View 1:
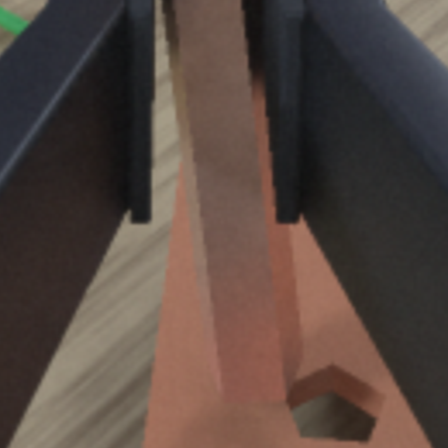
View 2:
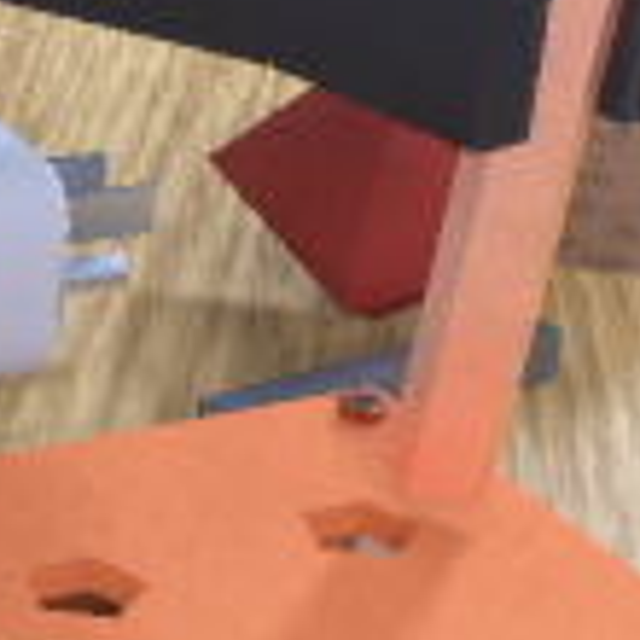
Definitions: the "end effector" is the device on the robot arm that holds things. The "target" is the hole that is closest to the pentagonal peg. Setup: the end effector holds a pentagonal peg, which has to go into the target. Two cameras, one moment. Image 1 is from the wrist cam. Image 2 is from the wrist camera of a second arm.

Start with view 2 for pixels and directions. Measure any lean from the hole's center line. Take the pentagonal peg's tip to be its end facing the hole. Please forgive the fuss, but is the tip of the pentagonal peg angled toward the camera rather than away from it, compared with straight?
Yes

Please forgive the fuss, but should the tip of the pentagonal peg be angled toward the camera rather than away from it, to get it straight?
No

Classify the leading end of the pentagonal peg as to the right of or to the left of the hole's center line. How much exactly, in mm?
right, 7 mm

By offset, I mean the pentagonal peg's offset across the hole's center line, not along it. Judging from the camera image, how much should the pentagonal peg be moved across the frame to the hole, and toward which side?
7 mm toward the left

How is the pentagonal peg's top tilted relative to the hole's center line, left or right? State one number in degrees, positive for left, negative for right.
-5

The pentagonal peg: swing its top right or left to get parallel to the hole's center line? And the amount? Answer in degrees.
left, 5°

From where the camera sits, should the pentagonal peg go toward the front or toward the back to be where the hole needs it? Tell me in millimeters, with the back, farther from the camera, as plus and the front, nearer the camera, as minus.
-6 mm

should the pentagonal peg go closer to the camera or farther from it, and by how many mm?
closer to the camera, 6 mm
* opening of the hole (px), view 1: [333, 404]
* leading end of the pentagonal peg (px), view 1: [255, 370]
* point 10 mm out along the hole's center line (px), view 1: [336, 330]
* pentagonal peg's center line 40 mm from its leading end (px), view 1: [218, 58]
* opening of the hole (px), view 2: [359, 529]
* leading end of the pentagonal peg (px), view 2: [439, 480]
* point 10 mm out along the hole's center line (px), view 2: [371, 440]
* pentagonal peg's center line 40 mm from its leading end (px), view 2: [537, 98]
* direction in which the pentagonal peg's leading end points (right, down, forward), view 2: [-0.15, 0.89, 0.44]
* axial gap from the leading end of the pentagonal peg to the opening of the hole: 4 mm
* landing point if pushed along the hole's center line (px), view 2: [434, 513]
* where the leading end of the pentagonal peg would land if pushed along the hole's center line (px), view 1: [254, 398]
